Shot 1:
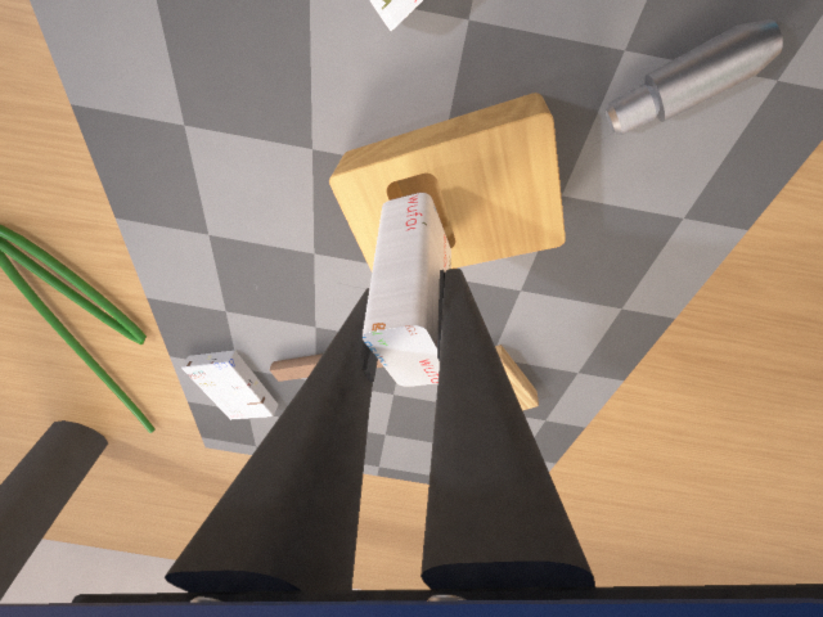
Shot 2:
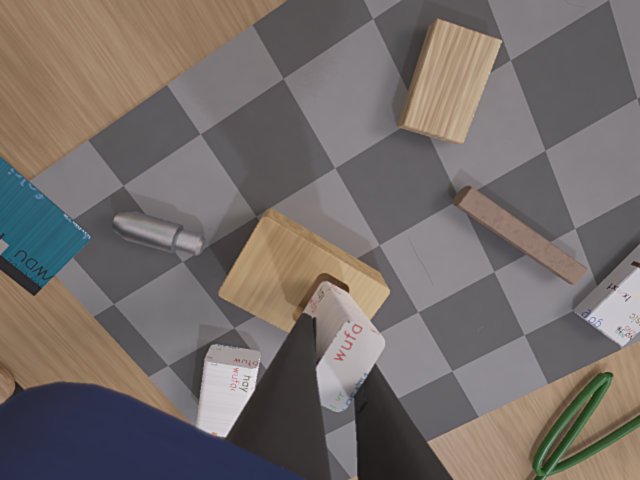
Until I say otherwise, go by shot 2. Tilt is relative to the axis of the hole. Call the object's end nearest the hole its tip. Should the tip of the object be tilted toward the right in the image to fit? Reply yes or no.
yes

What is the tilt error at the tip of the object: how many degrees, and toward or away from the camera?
8° away from the camera

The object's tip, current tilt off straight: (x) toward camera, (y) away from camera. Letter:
y
